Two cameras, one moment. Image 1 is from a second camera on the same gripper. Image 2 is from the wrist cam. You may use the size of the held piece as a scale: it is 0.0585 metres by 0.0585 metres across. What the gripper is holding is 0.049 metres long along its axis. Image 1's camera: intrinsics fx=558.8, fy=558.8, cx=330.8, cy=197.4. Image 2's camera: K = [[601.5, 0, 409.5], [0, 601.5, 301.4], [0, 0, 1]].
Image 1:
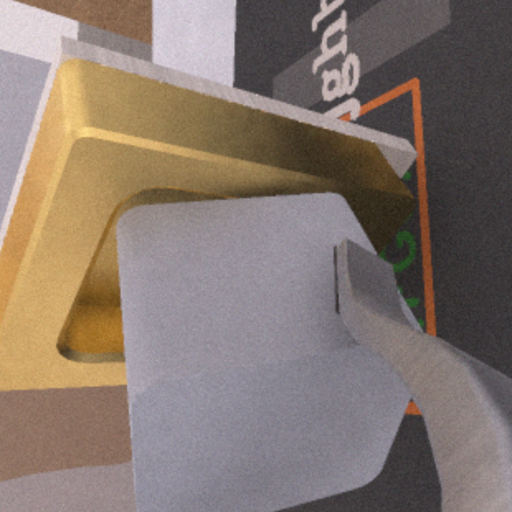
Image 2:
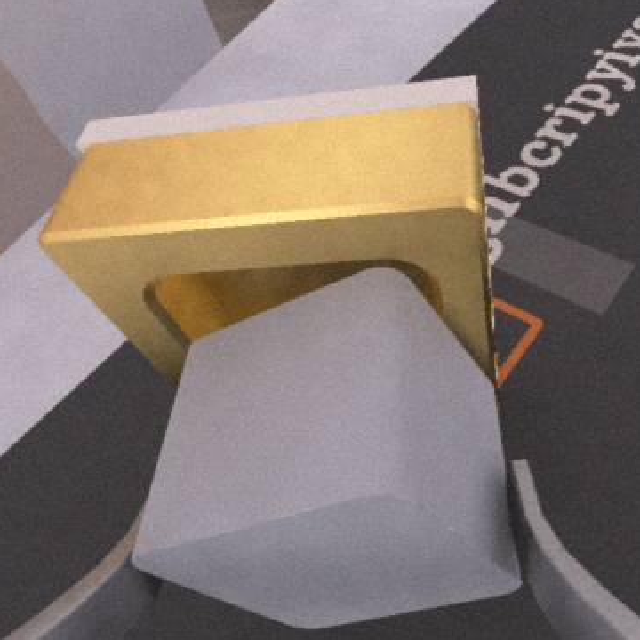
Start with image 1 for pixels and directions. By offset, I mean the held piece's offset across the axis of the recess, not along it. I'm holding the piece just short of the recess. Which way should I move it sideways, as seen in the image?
Left.
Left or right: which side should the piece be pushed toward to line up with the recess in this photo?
left
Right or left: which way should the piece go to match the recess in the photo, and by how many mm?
Left, 7 mm
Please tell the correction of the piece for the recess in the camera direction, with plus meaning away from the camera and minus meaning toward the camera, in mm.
+5 mm
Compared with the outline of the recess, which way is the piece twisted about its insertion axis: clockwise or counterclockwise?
It's twisted counterclockwise.
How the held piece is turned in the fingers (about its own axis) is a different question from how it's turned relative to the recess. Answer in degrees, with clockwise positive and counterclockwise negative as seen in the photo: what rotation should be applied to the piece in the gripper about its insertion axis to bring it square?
+26°
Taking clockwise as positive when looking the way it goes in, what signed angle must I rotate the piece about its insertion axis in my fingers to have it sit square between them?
26°
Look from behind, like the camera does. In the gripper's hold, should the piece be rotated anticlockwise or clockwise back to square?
It should be rotated clockwise by 26 degrees.
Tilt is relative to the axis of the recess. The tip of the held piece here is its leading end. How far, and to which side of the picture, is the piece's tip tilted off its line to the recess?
2° to the right
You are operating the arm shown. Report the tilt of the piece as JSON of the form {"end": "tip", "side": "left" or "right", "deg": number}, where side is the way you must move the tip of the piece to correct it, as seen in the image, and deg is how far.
{"end": "tip", "side": "left", "deg": 2}
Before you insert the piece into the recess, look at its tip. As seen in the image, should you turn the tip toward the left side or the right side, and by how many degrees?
The left side, 2 degrees
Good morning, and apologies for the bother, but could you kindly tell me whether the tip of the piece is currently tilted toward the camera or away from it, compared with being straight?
Away
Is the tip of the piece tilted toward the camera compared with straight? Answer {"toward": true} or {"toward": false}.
{"toward": false}
